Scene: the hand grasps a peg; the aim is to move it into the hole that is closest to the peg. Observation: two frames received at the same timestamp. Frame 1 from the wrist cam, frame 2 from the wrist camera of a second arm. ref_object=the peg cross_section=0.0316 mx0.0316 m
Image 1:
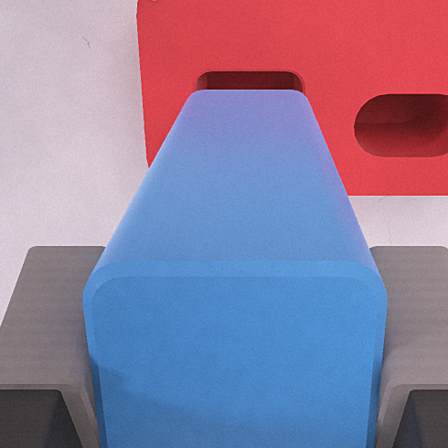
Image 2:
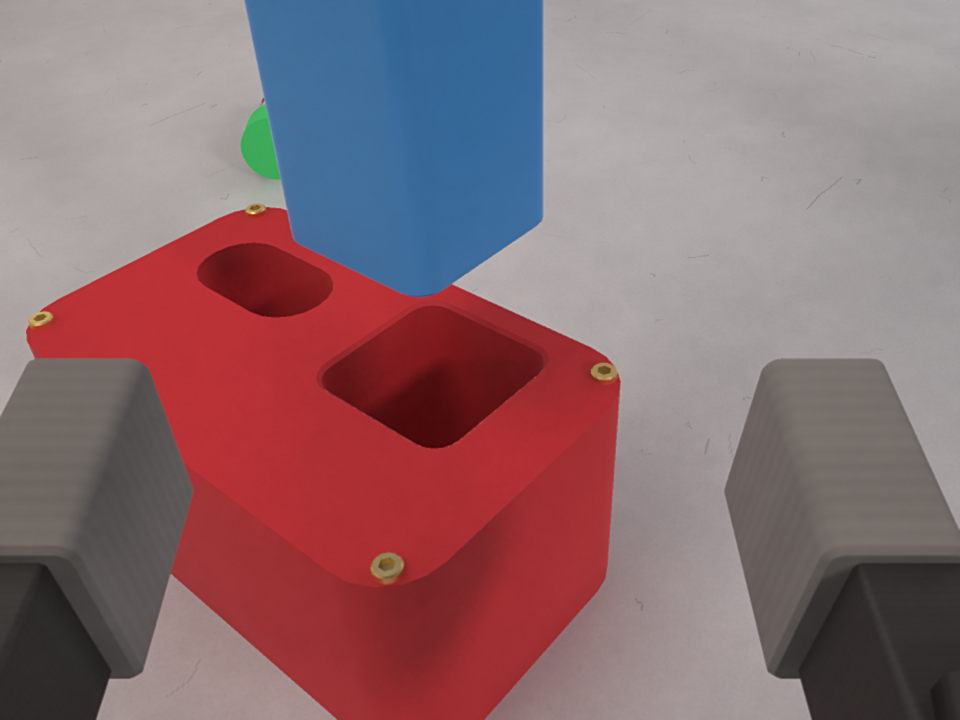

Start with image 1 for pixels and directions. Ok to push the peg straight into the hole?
Yes. It's lined up and straight, so slide it straight in.
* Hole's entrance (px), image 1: (249, 126)
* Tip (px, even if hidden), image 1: (247, 150)
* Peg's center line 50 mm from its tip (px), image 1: (244, 219)
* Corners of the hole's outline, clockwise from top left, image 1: (194, 71), (303, 71), (300, 176), (198, 176)
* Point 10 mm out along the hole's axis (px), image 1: (248, 133)
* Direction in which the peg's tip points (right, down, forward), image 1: [0.00, -0.40, 0.92]
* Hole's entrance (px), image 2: (432, 366)
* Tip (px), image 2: (419, 230)
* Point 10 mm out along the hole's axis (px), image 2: (428, 323)
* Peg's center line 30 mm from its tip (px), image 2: (400, 46)
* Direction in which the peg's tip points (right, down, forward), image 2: [0.04, 0.78, 0.63]
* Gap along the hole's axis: 28.8 mm
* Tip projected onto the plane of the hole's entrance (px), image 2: (432, 366)
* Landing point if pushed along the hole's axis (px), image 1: (249, 126)
